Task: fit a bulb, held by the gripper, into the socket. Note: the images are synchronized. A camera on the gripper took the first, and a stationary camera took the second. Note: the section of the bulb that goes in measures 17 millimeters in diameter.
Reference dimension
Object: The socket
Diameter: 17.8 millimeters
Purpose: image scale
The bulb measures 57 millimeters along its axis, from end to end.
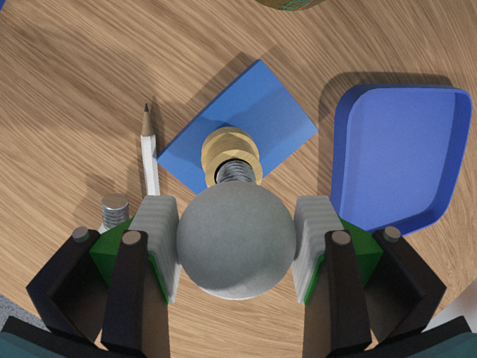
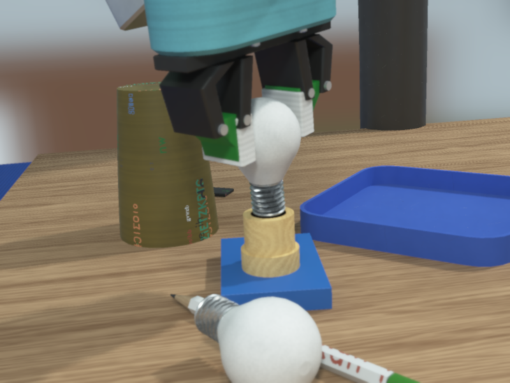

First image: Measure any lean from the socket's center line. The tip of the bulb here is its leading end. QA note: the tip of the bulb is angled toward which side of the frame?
Right
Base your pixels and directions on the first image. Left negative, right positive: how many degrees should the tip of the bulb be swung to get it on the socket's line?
-7°
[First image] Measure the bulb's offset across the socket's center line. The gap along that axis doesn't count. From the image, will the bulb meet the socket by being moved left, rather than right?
Yes
